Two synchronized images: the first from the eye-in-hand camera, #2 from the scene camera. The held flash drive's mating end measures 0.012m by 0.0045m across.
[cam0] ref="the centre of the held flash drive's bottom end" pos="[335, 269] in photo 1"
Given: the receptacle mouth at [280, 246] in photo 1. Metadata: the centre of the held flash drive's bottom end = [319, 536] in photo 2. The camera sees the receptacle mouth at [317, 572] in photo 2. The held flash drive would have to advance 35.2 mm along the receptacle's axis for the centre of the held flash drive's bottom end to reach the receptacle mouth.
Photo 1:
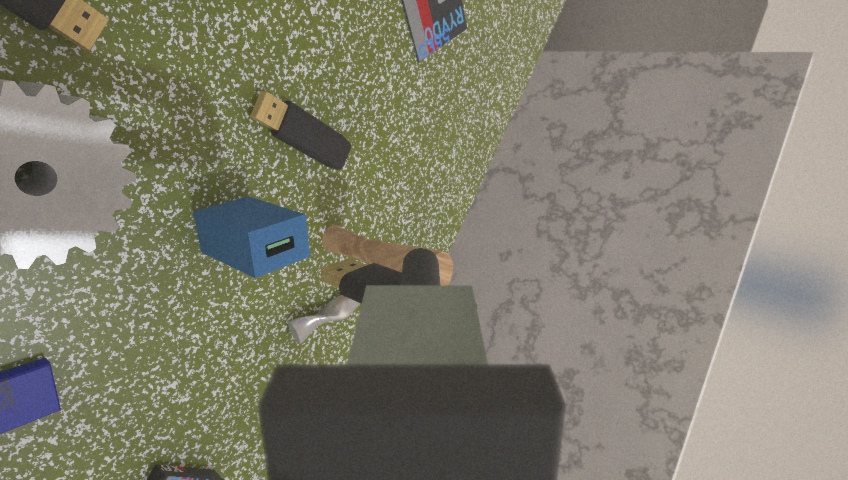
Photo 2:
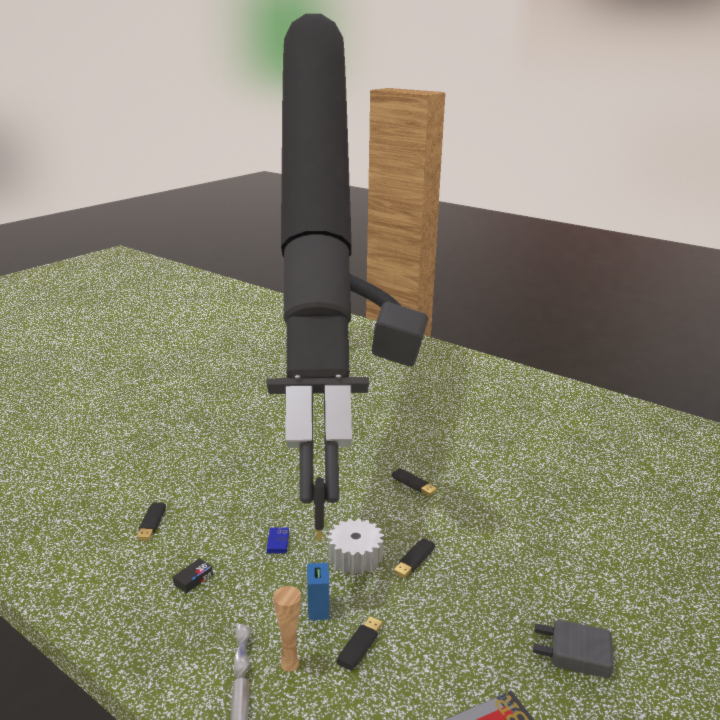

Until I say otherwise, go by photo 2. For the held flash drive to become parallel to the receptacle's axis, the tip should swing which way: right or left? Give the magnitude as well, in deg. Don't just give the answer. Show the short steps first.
Tip at [319, 536]
50 mm back along its center line: [319, 484]
If it were straight, that would be at [318, 485]
The difference has a component of 1.5 px right
At about 1.27 px/mm, that's 1.5 / 1.27 = 1.2 mm
Its rear end leans asin(1.2 / 50) = 1° that way, so its tip points left
=> right, 1 deg

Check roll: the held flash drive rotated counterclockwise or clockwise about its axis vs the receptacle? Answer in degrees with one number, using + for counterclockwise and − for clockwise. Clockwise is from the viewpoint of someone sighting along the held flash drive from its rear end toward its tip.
-2

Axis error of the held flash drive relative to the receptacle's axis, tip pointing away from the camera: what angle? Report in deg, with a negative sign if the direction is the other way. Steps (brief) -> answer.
Tip at [319, 536]
50 mm back along its center line: [319, 484]
If it were straight, that would be at [318, 485]
The difference has a component of 1.3 px farther from the camera
At about 0.75 px/mm, that's 1.3 / 0.75 = 1.7 mm
Its rear end leans asin(1.7 / 50) = 2° that way, so its tip points closer to the camera
=> -2

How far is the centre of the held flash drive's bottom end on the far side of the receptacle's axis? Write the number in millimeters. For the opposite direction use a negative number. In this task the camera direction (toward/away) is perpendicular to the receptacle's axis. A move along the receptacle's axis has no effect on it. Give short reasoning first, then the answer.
Photo 2: tip at [319, 536], receptacle at [317, 572]
Photo 1: tip at [335, 269], receptacle at [280, 246]
Let g be the gap along the axis, d the offset away from photo 2's camera, and s the offset to the right in photo 2
s ≈ 1.6 mm
In photo 2 it looks 28.2 mm out along the axis: 0.74 g + 0.67 d = 28.2
In photo 1 it looks 19.0 mm out along the axis: 0.62 g - 0.65 d - 0.45 s = 19.0
Solving: g = 35.2 mm, d = 3.2 mm
=> 3.2
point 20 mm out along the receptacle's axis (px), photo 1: [313, 259]
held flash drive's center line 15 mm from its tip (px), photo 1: [365, 281]
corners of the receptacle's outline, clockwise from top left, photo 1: [264, 245], [293, 235], [294, 247], [266, 257]
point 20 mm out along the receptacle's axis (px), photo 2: [317, 553]
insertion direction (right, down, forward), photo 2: [-0.01, 0.90, 0.43]
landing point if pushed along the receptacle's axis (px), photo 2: [319, 570]
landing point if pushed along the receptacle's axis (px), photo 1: [272, 244]

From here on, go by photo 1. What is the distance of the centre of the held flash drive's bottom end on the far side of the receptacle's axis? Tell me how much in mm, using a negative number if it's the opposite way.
-3.4

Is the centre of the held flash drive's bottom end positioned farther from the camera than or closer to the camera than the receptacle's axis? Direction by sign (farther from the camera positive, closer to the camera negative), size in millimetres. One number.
-3.4
